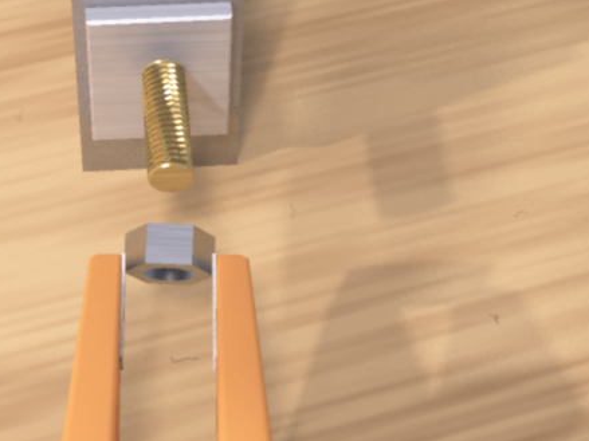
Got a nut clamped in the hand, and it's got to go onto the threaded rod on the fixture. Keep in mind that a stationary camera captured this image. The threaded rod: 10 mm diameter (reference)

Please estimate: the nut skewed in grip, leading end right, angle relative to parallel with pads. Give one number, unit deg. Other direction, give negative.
2

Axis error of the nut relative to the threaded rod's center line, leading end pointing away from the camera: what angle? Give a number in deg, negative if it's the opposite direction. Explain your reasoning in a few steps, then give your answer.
If it were straight, the nut would be seen about 54° from end-on
It's seen about 74° from end-on
Its tail end leans 74 - 54 = 20° away from the camera, so its leading end points toward the camera
Answer: -20

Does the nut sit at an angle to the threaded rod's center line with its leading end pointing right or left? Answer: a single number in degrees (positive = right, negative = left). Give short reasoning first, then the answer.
Leading end at (170, 234)
10 mm back along its center line: (168, 281)
If it were straight, that would be at (173, 274)
The difference has a component of 5.6 px left
At about 4.95 px/mm, that's 5.6 / 4.95 = 1.1 mm
Its tail end leans asin(1.1 / 10) = 6° that way, so its leading end points right
Answer: 6
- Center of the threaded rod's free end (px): (170, 179)
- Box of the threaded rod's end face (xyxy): [148, 164, 193, 193]
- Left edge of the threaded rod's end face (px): (148, 180)
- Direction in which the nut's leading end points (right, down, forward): [0.05, -0.95, 0.31]
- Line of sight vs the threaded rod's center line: 52°

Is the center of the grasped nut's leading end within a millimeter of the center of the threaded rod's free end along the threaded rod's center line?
No
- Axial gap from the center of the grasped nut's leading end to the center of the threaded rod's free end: 14.3 mm
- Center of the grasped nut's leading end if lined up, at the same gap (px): (174, 234)
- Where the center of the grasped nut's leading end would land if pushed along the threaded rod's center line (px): (166, 179)
